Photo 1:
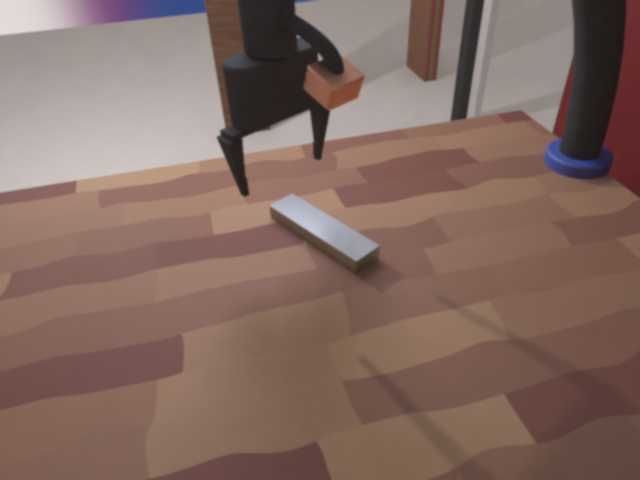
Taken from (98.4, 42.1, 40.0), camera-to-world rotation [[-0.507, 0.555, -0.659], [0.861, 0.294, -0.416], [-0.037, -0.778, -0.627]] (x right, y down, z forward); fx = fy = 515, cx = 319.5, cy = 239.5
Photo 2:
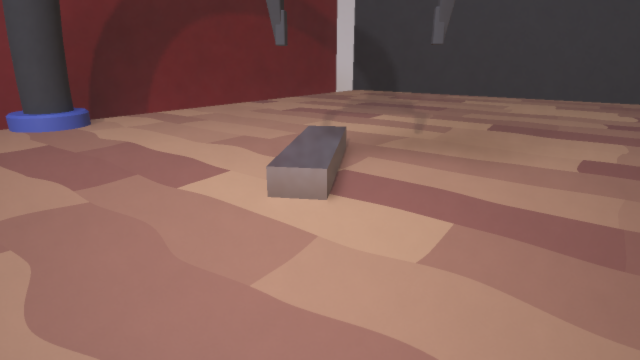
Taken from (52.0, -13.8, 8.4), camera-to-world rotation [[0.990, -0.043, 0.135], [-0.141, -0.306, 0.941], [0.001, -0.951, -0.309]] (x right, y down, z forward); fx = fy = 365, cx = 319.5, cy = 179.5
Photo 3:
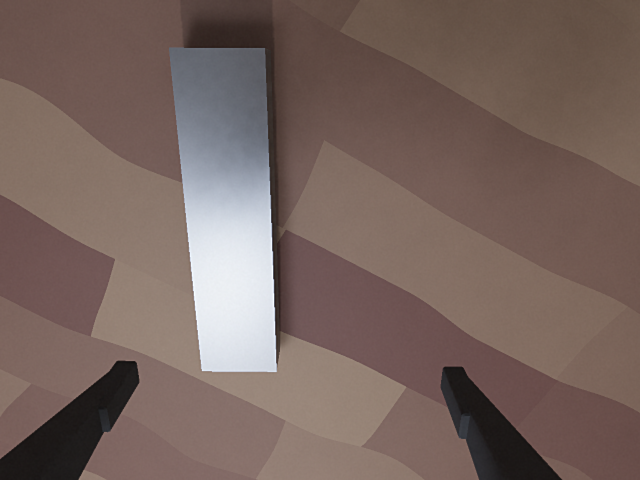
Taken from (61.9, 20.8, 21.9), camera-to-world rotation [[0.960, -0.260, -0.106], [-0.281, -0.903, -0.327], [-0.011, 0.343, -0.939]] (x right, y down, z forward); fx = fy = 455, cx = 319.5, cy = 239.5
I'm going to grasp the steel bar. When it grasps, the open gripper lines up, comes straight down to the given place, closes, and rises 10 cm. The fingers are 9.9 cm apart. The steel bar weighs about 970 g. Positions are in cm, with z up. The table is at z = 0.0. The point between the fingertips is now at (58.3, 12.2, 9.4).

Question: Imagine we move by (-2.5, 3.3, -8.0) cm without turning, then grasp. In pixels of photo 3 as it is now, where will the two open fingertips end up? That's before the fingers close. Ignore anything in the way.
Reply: (127, 225) and (335, 228)

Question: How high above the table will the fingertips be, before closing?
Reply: 1.5 cm

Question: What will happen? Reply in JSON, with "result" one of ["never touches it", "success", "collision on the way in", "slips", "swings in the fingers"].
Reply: {"result": "success"}
